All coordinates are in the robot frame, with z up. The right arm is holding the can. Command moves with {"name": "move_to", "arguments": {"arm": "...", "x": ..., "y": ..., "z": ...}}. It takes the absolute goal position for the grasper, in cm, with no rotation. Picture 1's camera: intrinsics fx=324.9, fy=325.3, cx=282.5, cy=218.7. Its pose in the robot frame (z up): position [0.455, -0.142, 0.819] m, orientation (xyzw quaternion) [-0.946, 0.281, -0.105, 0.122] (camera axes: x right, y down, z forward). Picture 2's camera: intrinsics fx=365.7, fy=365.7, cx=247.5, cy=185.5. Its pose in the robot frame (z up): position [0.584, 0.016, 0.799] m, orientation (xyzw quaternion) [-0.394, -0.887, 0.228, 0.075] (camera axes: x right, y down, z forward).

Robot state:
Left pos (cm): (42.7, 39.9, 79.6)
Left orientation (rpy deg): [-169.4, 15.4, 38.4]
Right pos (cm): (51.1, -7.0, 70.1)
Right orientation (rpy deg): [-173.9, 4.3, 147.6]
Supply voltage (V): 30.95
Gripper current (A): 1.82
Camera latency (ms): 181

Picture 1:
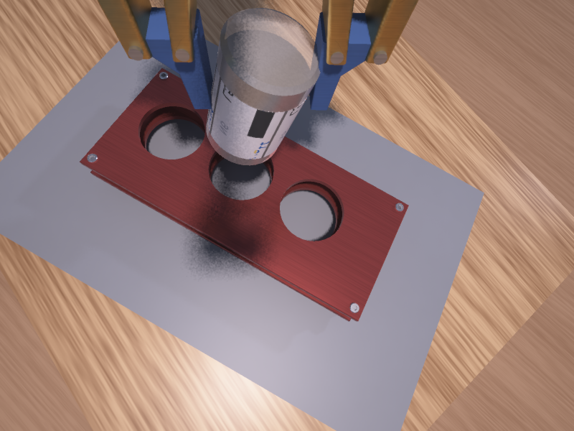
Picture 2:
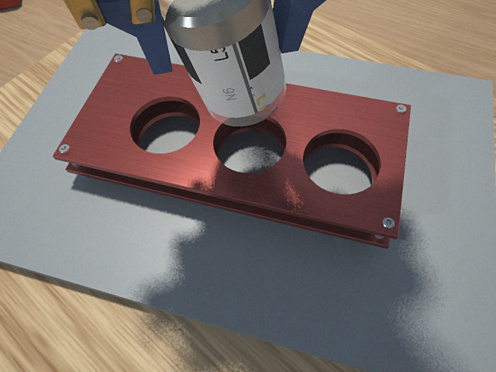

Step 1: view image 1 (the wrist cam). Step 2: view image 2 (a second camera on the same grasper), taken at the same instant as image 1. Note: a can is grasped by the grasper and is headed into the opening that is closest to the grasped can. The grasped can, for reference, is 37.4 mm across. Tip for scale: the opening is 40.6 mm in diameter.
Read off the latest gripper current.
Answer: 1.82 A
